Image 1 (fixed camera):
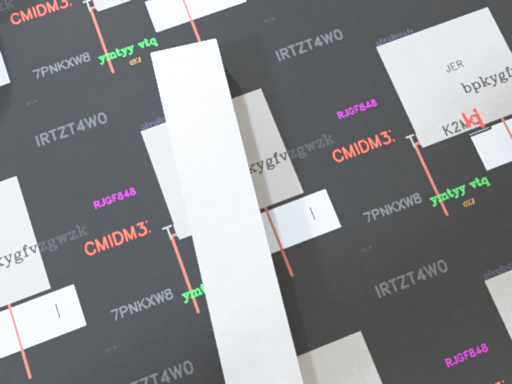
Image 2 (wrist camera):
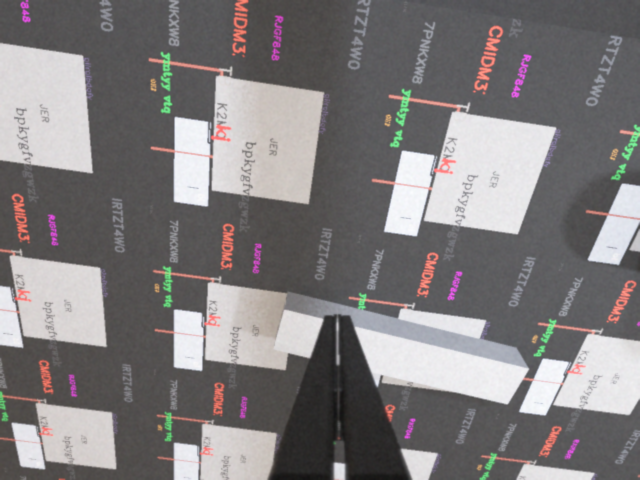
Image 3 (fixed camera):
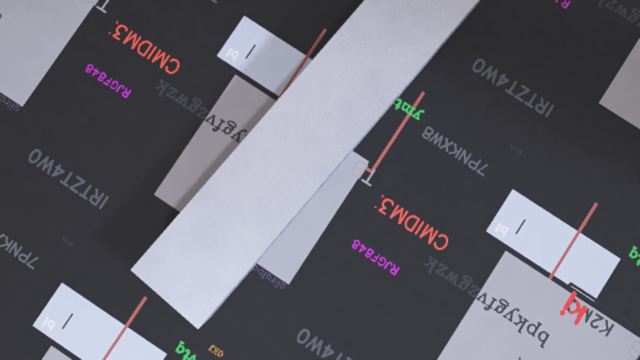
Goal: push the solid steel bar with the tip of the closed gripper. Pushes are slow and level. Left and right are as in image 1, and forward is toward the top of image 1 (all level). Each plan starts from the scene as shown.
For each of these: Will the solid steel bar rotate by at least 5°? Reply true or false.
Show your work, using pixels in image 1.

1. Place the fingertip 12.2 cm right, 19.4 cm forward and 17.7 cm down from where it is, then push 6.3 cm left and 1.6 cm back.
Center of mass: (223, 213)
Path: (255, 89) to (148, 113)
Looking along the push, its line passes 6.7 cm right of the center of mass.
Pushing on the right turns it counterclockwise.
Answer: true

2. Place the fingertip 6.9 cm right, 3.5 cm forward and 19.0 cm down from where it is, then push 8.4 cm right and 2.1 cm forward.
Center of mass: (223, 213)
Path: (158, 366) to (308, 328)
Looking along the push, its line passes 7.4 cm right of the center of mass.
Pushing on the right turns it counterclockwise.
Answer: true

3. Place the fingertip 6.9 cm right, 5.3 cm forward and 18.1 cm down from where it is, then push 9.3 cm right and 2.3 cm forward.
Center of mass: (223, 213)
Path: (158, 334) to (327, 291)
Looking along the push, its line passes 5.7 cm right of the center of mass.
Pushing on the right turns it counterclockwise.
Answer: true

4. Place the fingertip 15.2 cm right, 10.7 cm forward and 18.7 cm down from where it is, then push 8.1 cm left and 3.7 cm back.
Center of mass: (223, 213)
Path: (307, 238) to (164, 303)
Looking along the push, its line passes 3.3 cm left of the center of mass.
Pushing on the left turns it clockwise.
Answer: true

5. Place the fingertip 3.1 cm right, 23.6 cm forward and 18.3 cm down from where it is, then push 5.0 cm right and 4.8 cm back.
Center of mass: (223, 213)
Path: (108, 28) to (187, 102)
Looking along the push, its line passes 3.2 cm left of the center of mass.
Pushing on the left turns it clockwise.
Answer: true

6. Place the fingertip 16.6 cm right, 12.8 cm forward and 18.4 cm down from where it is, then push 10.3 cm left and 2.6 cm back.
Center of mass: (223, 213)
Path: (331, 201) to (152, 244)
Looking along the push, its line passes 0.8 cm left of the center of mass.
Pushing on the left turns it clockwise.
Answer: true

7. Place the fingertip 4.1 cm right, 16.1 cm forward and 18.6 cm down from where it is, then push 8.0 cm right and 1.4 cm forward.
Center of mass: (223, 213)
Path: (118, 146) to (252, 124)
Looking along the push, its line passes 5.1 cm left of the center of mass.
Pushing on the left turns it clockwise.
Answer: true

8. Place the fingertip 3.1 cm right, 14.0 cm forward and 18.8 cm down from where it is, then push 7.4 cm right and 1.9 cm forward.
Center of mass: (223, 213)
Path: (100, 182) to (226, 152)
Looking along the push, its line passes 3.6 cm left of the center of mass.
Pushing on the left turns it clockwise.
Answer: true
